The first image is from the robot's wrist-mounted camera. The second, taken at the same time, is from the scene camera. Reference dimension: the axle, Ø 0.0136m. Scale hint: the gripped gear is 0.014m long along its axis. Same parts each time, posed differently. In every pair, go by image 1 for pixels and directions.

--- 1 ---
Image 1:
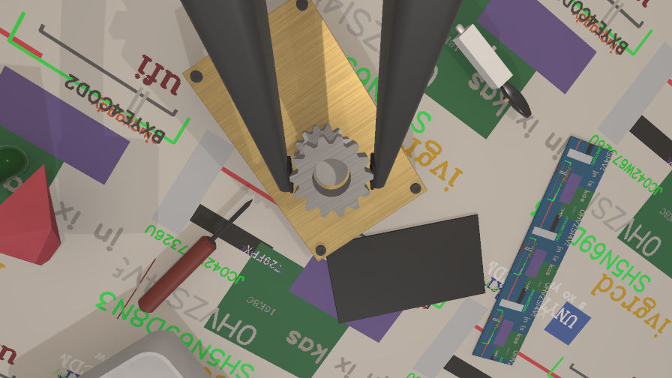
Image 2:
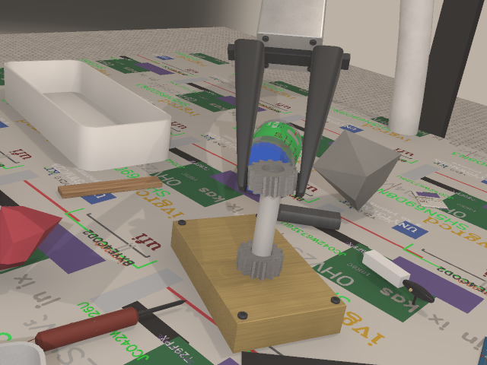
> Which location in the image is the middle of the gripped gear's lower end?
[331, 171]
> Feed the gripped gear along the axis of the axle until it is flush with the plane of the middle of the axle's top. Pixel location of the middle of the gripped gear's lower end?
[331, 171]
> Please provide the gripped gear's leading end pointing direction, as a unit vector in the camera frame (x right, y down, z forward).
[-0.02, -0.22, 0.97]

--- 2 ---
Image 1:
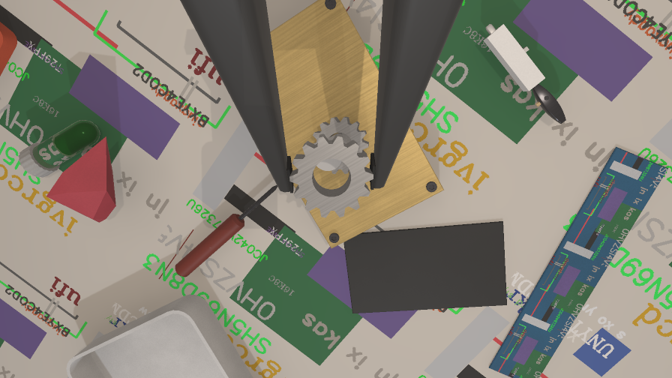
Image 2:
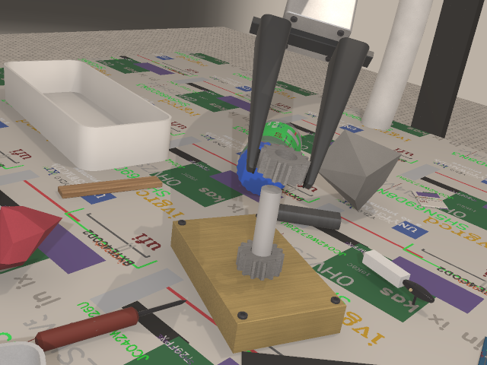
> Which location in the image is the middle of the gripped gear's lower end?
[331, 171]
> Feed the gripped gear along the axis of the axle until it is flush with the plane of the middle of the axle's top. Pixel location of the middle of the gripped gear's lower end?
[335, 167]
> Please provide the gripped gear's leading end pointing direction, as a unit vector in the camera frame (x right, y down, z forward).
[-0.02, -0.22, 0.97]

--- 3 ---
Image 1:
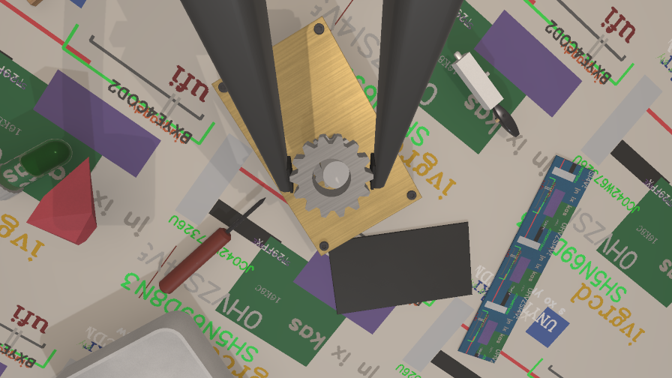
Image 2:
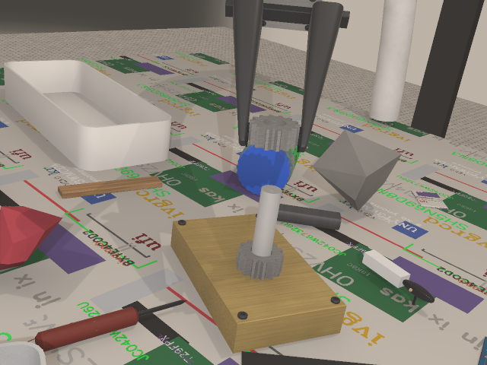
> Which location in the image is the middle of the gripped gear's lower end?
[331, 171]
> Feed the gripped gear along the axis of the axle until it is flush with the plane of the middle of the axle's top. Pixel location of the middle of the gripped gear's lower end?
[328, 161]
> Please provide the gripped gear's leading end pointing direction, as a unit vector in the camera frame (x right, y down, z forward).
[-0.02, -0.22, 0.97]

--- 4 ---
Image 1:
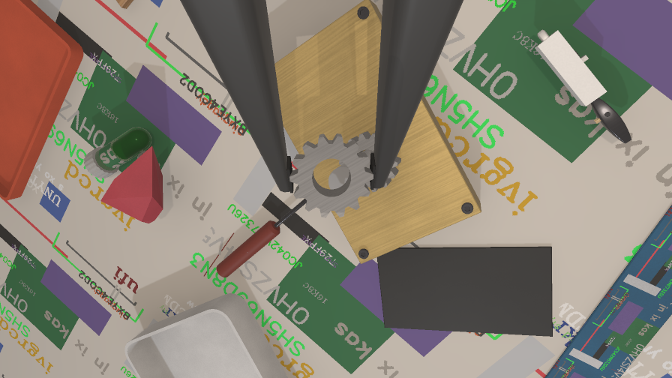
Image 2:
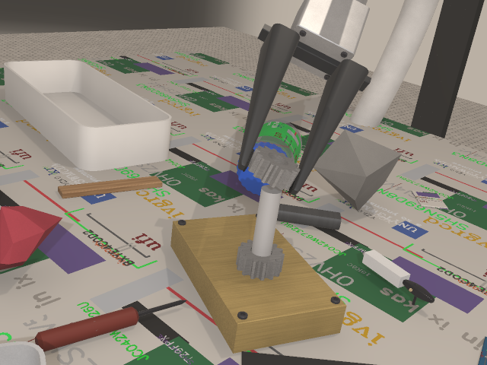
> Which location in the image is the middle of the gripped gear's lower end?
[331, 171]
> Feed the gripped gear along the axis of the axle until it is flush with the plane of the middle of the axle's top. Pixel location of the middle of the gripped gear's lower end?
[335, 168]
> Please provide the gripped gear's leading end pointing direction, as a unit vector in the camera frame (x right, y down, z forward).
[-0.02, -0.22, 0.97]

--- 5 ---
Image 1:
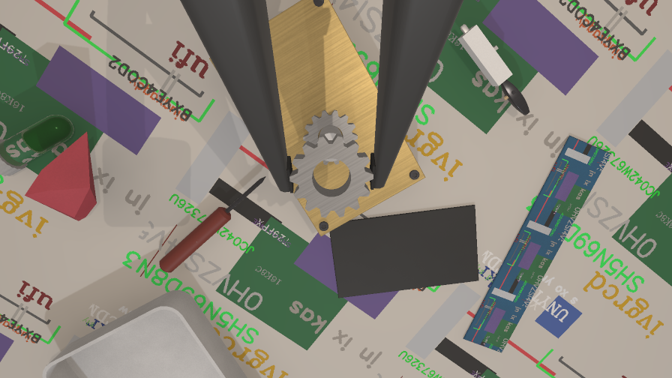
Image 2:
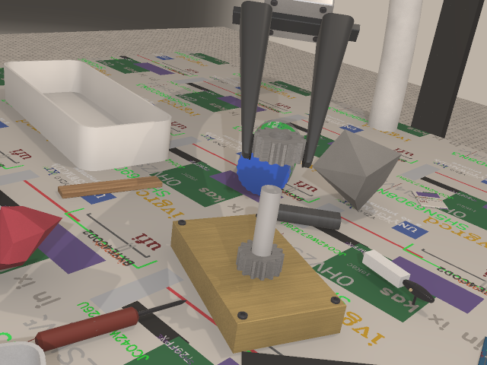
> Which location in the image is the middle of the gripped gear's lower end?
[331, 171]
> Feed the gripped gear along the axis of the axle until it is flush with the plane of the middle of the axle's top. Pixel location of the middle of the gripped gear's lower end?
[331, 162]
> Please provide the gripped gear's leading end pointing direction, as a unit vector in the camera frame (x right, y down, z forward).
[-0.02, -0.22, 0.97]
